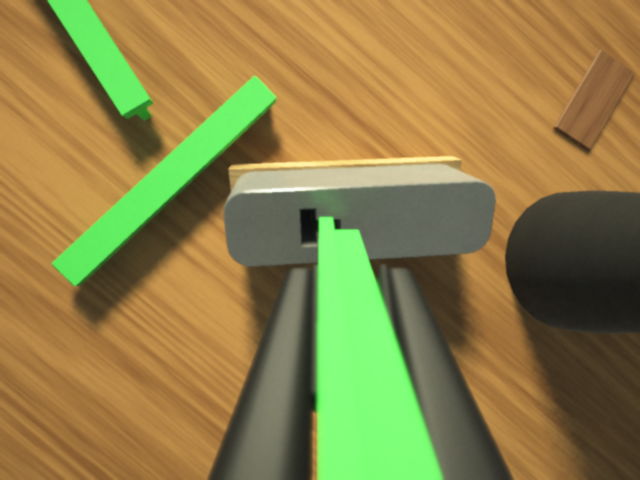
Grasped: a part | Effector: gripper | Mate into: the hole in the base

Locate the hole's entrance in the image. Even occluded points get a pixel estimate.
[320, 227]
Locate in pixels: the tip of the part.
[338, 235]
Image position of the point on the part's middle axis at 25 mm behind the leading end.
[344, 271]
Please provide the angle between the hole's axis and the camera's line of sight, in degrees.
20
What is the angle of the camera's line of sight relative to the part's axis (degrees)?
18
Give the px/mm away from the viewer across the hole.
3.3
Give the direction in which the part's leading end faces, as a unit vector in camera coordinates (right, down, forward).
[0.00, -0.31, 0.95]
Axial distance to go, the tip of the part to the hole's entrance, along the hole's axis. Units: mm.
6.7 mm
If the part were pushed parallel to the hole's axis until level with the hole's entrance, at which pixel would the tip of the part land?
[335, 227]
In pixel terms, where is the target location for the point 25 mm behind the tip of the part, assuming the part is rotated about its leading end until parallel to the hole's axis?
[355, 277]
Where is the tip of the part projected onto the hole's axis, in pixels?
[323, 235]
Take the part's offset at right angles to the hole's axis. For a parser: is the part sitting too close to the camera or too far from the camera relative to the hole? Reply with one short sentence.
It is too far from the camera.
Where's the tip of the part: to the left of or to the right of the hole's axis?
Right
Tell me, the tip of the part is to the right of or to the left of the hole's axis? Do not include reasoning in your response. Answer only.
Right
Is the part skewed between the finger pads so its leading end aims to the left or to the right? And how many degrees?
0°
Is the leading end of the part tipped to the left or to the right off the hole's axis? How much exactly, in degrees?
4° right
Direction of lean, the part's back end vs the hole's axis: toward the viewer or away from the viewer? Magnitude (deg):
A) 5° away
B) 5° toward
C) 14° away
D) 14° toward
B
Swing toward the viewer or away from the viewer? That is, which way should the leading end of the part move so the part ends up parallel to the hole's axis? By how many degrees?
5° toward
